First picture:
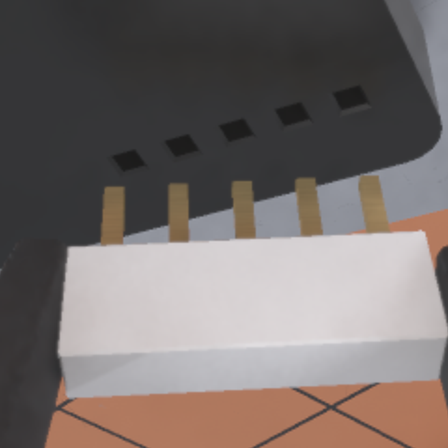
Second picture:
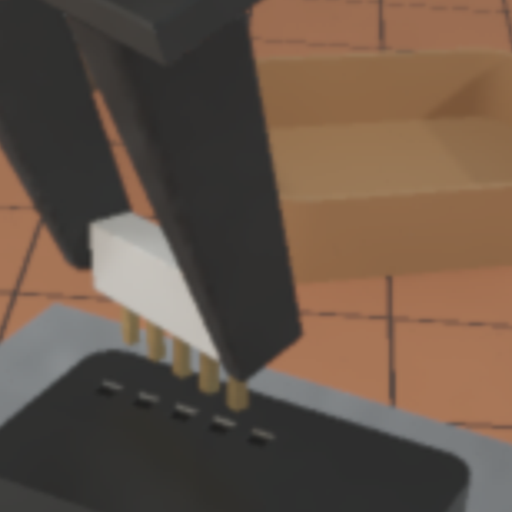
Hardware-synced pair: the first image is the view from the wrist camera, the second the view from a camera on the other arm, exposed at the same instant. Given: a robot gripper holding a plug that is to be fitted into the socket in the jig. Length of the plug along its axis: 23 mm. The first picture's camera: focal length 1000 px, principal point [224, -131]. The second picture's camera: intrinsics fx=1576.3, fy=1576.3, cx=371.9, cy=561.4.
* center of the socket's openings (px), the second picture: [180, 413]
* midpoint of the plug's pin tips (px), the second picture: [182, 373]
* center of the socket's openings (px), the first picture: [235, 133]
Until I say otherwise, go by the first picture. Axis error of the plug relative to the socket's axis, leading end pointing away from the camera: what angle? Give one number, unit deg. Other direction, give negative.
-0.9
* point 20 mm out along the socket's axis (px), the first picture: [231, 268]
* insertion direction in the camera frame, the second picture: [-0.08, 0.78, 0.62]
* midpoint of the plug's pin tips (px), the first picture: [242, 187]
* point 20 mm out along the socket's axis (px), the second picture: [181, 318]
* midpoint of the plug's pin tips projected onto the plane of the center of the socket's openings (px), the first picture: [243, 139]
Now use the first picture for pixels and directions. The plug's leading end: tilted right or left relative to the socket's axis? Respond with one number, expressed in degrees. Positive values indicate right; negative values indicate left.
-4.3
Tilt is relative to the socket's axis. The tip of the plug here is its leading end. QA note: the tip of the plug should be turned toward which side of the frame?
Right
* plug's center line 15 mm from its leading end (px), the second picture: [180, 297]
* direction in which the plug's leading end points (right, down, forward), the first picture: [-0.04, -0.57, 0.82]
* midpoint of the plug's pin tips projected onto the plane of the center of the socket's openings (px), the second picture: [182, 409]
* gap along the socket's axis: 7.8 mm
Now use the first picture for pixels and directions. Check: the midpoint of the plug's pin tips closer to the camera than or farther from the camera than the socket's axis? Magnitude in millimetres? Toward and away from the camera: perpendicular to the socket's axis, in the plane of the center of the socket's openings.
farther, 1.1 mm
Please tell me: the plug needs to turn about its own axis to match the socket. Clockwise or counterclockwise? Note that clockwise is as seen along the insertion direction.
counterclockwise
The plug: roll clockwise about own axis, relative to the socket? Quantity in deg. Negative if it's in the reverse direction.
+23.6
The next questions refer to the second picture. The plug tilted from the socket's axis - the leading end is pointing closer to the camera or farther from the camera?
closer
